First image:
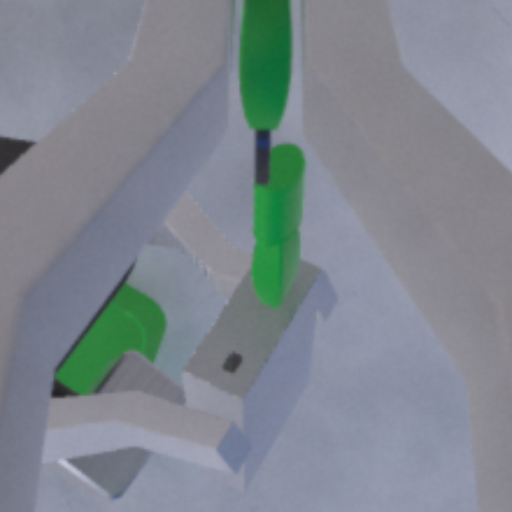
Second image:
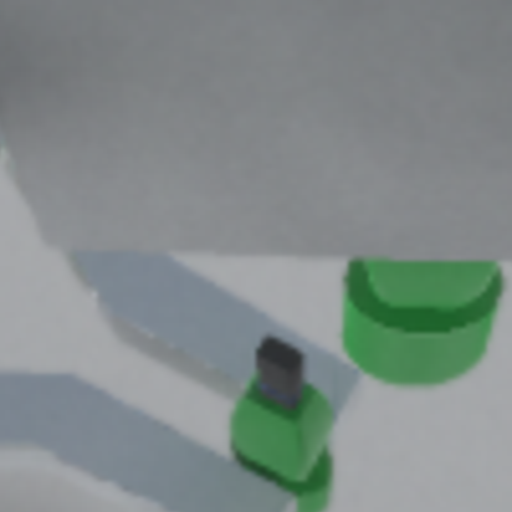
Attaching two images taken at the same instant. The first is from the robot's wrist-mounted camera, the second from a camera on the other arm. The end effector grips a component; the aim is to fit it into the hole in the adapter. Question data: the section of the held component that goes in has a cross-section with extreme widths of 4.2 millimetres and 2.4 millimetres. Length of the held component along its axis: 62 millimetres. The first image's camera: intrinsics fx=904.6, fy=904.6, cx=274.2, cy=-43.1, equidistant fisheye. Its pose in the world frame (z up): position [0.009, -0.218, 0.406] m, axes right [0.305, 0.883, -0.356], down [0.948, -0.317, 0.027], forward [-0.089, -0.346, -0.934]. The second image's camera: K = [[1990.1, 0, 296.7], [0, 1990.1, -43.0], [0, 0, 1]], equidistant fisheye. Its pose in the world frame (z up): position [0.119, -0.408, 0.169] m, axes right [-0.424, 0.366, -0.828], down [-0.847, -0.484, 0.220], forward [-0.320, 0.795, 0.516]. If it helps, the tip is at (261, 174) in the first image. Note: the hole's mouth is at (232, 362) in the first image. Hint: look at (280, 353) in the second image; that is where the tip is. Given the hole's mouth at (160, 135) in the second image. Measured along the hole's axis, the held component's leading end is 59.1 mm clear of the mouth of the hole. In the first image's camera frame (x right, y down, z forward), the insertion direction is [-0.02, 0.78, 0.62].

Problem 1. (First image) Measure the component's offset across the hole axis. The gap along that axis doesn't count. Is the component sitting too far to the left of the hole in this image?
No

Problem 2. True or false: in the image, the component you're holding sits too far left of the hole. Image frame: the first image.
False

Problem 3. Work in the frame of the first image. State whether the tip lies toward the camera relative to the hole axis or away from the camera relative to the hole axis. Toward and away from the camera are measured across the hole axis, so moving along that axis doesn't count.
away

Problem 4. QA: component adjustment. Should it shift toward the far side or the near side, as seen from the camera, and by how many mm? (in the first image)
Near side, 4.9 mm

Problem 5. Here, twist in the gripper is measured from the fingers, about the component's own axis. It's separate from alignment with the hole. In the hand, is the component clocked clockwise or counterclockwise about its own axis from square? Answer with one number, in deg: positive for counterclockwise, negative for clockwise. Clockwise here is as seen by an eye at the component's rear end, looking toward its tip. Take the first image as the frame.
0

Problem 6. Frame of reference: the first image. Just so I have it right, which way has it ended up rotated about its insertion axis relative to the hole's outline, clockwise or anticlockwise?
Anticlockwise

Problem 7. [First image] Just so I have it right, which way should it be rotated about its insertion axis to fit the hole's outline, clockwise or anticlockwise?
Clockwise

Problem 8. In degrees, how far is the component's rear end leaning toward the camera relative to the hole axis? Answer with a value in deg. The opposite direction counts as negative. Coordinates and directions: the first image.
+1

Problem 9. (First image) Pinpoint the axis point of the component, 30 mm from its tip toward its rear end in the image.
(265, 43)

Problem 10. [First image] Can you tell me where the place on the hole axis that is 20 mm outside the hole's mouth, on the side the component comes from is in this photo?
(231, 317)

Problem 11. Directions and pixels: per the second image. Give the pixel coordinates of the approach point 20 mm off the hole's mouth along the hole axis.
(178, 236)

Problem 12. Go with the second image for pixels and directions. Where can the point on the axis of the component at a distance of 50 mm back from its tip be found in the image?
(282, 465)

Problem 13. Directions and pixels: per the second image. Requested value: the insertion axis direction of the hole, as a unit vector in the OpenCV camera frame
[-0.01, -0.46, -0.89]

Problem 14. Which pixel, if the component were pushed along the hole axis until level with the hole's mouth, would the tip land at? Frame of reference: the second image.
(266, 103)

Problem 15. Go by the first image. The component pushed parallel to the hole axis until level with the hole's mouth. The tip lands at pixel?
(259, 342)

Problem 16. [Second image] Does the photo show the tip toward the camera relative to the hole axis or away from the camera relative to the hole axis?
away

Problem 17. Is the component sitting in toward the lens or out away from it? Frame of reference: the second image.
out
